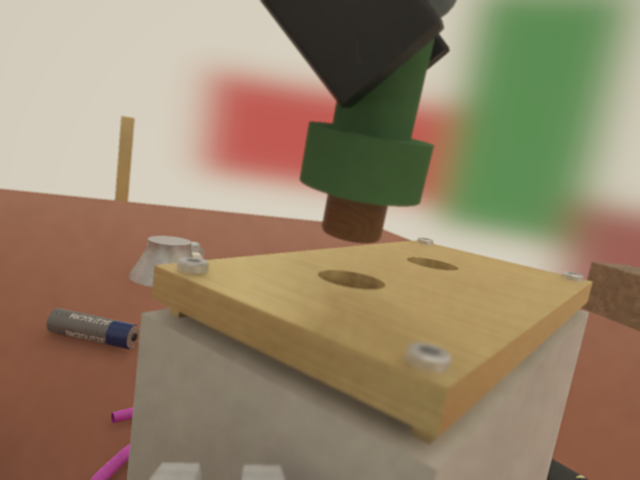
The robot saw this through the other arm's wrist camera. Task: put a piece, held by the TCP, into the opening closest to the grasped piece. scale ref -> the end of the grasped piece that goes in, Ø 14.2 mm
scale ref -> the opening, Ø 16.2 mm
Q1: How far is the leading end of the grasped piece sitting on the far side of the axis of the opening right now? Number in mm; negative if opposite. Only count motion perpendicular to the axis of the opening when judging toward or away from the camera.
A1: 0.3
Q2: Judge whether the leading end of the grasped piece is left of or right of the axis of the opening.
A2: left
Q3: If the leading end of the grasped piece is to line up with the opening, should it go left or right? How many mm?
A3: 1.9 mm right
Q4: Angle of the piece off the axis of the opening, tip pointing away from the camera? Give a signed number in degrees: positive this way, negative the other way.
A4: 7
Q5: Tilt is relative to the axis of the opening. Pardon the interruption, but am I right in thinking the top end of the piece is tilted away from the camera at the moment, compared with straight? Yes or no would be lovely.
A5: No
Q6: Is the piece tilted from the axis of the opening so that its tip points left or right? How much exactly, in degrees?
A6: 2 degrees left
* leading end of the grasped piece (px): [350, 233]
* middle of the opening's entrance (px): [351, 279]
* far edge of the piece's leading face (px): [352, 226]
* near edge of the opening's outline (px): [350, 287]
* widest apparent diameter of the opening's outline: 69 px
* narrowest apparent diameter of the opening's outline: 16 px
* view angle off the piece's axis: 74 degrees
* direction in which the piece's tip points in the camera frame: [-0.17, 0.94, 0.30]
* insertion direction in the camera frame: [-0.15, 0.97, 0.17]
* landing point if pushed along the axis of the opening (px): [343, 277]
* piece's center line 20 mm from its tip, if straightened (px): [364, 147]
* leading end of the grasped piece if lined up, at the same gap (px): [358, 235]
